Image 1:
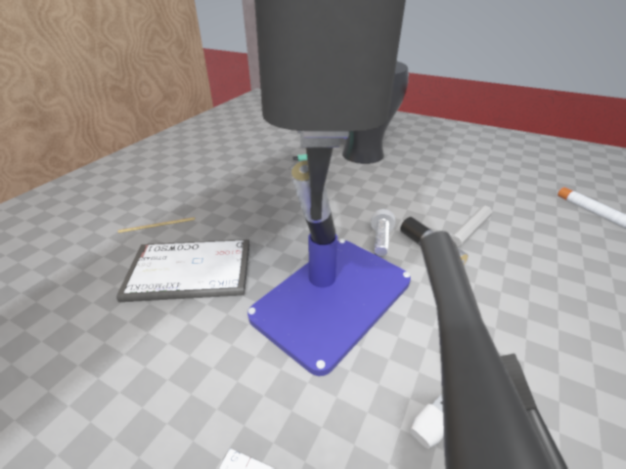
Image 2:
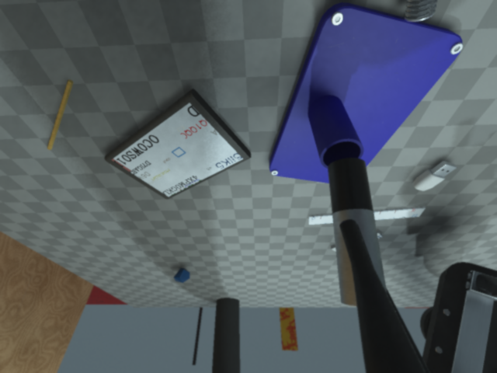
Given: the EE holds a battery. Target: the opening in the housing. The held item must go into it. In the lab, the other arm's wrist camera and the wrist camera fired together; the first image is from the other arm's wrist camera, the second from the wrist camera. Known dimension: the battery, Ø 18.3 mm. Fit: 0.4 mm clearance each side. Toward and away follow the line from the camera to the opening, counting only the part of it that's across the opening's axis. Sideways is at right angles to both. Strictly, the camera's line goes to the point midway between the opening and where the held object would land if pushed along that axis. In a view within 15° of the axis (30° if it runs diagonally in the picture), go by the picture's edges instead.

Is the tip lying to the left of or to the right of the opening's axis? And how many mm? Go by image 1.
Right, 0.5 mm
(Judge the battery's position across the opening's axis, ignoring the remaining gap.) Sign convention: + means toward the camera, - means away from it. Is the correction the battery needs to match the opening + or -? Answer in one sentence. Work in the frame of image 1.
The correction is -.
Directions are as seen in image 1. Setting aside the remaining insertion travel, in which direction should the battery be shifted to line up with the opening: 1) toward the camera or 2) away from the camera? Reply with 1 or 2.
2
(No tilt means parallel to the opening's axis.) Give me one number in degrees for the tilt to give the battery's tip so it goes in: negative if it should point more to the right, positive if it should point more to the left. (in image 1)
+10.2°
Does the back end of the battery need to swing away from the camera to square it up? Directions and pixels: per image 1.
Yes
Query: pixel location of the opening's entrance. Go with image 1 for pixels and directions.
[322, 237]
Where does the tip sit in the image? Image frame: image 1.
[323, 233]
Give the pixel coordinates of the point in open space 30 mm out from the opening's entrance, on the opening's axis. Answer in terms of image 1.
[323, 203]
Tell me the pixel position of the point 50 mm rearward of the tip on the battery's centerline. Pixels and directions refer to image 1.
[310, 187]
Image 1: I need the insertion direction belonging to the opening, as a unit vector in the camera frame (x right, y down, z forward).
[0.00, 0.79, 0.62]
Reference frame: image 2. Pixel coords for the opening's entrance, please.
[341, 155]
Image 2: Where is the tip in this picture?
[345, 165]
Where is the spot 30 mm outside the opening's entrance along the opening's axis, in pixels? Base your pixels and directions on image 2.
[358, 201]
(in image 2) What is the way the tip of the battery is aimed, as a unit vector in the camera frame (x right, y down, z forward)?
[0.03, -0.94, 0.35]
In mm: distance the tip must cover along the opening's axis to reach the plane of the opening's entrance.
5.3 mm
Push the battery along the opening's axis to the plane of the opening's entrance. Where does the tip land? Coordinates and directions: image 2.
[343, 158]
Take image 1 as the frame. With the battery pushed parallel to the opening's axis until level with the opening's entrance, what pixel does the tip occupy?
[323, 239]
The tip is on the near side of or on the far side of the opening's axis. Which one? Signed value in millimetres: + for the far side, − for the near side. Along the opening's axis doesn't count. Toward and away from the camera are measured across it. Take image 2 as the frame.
2.6
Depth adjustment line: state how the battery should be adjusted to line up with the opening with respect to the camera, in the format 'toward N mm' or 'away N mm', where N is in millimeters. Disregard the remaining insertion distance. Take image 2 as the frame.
toward 2.6 mm
